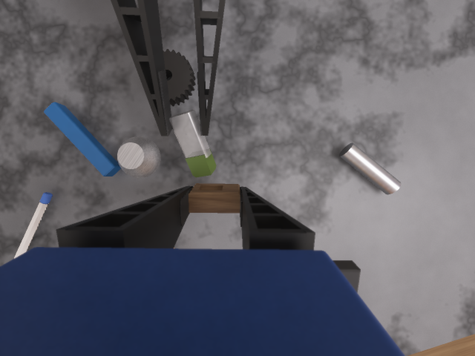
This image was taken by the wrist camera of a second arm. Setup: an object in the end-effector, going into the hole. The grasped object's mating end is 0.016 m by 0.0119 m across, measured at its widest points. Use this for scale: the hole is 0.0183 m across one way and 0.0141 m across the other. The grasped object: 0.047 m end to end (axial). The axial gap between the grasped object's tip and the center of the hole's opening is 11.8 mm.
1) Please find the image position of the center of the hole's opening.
(211, 187)
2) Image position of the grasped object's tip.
(205, 173)
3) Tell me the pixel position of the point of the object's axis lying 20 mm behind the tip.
(196, 149)
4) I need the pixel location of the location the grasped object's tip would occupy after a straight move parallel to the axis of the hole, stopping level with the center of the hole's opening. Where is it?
(206, 187)
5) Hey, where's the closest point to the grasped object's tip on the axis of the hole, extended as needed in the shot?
(210, 173)
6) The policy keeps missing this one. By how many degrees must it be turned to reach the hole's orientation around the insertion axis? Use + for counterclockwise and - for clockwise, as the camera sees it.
18.3°
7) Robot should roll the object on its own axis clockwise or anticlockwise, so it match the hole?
anticlockwise
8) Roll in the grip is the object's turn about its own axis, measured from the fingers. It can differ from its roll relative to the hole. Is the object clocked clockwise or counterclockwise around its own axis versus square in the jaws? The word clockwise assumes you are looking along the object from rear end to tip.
Clockwise
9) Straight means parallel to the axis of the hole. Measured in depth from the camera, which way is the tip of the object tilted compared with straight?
Away from the camera
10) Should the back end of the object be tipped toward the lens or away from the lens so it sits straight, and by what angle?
Away from the lens, 10.0°
